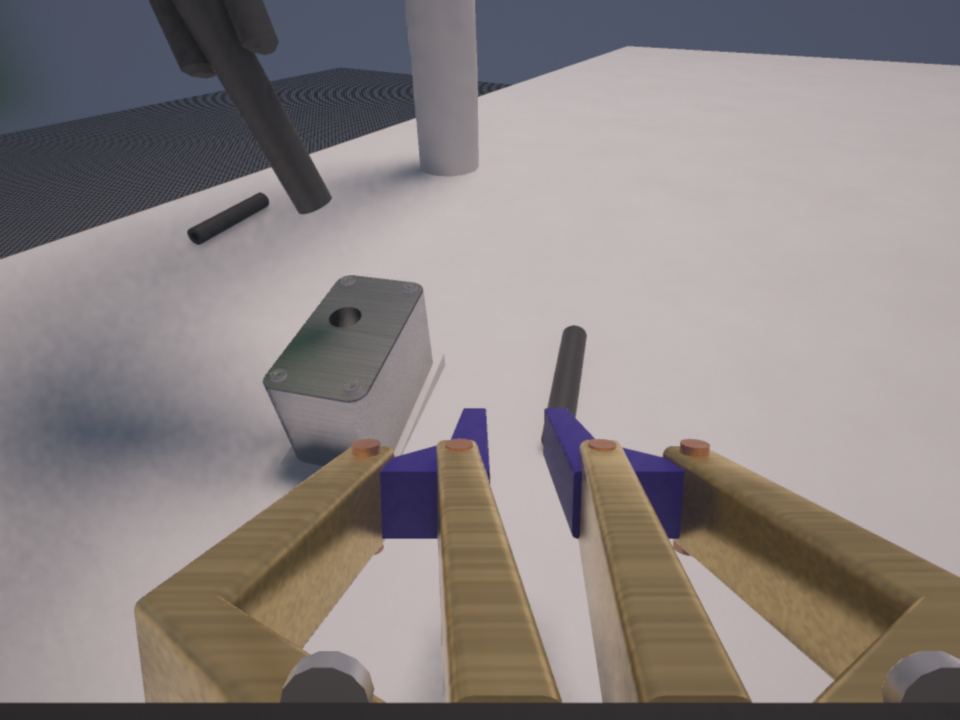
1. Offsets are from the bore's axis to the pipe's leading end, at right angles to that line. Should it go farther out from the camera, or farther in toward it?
Farther in toward the camera, 3.6 mm.
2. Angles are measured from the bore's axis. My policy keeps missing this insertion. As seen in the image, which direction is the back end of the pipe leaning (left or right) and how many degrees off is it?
Left, 14.5 degrees
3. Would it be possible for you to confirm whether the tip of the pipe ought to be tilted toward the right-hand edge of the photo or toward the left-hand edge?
It ought to be tilted toward the left-hand edge.
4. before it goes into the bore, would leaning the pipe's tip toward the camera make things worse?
yes
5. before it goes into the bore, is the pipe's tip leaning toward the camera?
yes
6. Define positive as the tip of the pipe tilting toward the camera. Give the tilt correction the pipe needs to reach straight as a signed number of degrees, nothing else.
-7.2
